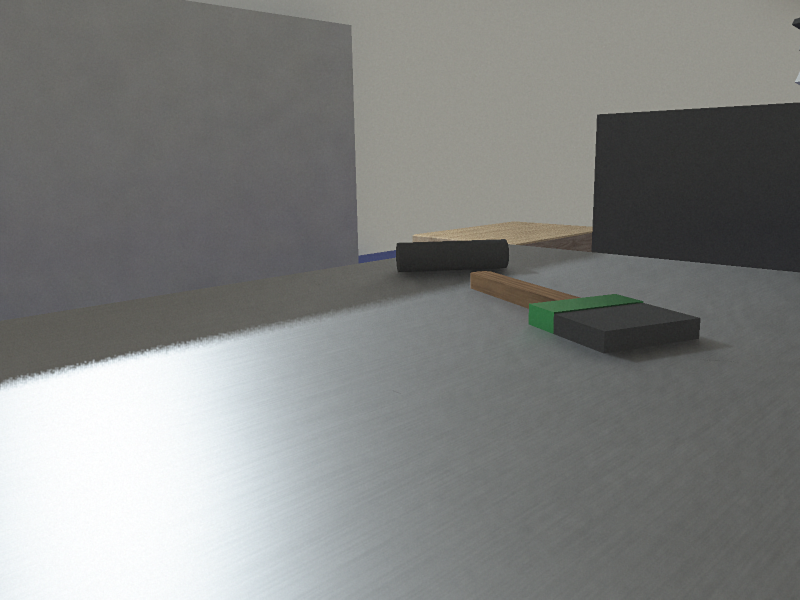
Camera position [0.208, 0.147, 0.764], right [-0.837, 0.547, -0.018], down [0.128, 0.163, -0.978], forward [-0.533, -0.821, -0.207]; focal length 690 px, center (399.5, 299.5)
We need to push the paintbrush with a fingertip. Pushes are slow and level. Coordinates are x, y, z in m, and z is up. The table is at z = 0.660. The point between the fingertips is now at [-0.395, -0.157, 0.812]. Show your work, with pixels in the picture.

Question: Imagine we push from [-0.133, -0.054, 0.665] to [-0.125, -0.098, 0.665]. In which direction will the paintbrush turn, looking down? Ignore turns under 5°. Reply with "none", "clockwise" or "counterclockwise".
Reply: Center of mass: [574, 309]
Path: [731, 338] to [652, 325]
Looking along the push, its line passes 0.001 m left of the center of mass.
That leaves almost no lever to turn it.
Answer: none
